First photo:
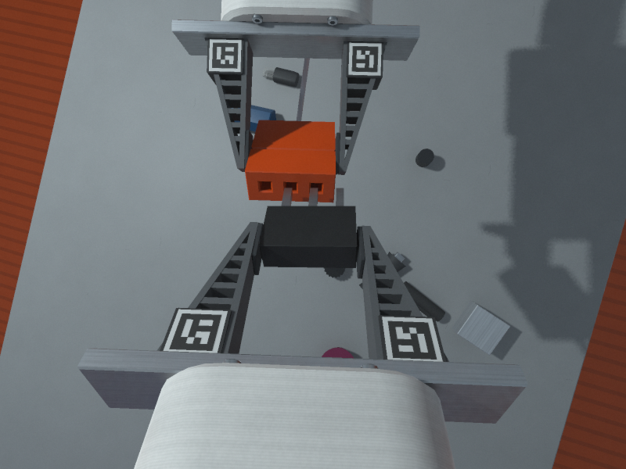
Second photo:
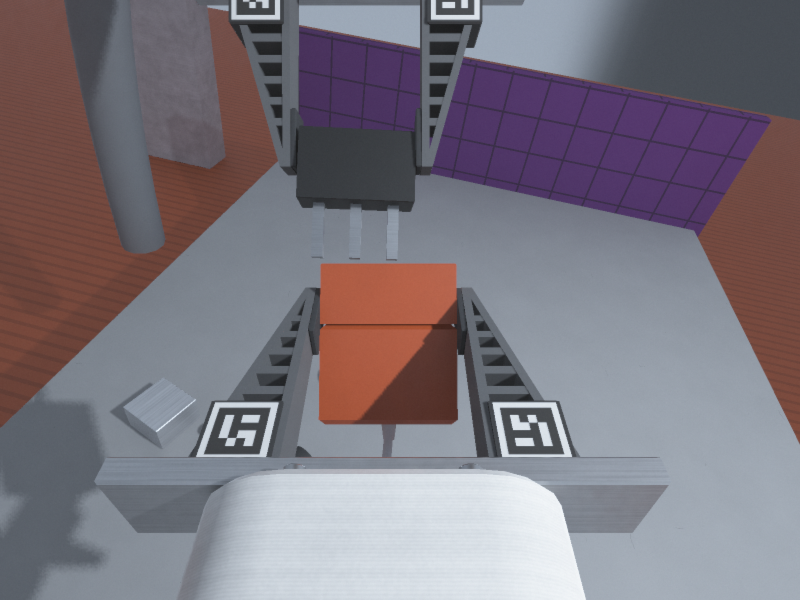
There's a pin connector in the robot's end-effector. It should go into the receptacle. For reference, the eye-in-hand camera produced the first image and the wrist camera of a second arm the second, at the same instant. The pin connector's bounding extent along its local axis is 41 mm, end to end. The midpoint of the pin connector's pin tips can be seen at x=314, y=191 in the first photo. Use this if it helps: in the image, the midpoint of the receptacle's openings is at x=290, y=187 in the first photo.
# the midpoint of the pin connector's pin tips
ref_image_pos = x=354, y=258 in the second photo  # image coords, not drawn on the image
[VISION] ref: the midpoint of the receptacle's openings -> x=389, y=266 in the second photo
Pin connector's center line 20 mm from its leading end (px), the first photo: x=311, y=220
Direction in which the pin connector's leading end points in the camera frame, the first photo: [0.06, -0.70, 0.71]
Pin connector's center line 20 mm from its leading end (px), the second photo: x=356, y=197
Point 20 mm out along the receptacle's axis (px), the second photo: x=389, y=206
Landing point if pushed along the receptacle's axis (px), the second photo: x=354, y=266
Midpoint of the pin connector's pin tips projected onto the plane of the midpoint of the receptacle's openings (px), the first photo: x=314, y=187
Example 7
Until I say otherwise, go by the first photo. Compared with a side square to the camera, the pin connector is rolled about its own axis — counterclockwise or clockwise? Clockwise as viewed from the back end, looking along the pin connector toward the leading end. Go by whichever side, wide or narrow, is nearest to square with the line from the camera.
Counterclockwise
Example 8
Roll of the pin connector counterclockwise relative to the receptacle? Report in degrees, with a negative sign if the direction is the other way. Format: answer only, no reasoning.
3.7
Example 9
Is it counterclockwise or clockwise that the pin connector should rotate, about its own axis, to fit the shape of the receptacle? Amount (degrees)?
3.7° clockwise
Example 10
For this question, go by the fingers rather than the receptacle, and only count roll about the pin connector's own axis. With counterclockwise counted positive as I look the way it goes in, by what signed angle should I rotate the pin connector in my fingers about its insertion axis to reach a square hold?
-3.7°
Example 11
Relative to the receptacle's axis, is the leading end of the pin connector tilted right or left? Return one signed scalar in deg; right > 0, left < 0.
1.4
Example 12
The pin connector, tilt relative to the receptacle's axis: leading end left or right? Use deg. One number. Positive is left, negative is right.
-1.4
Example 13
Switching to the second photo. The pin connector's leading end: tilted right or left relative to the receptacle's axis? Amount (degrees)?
1.4° left
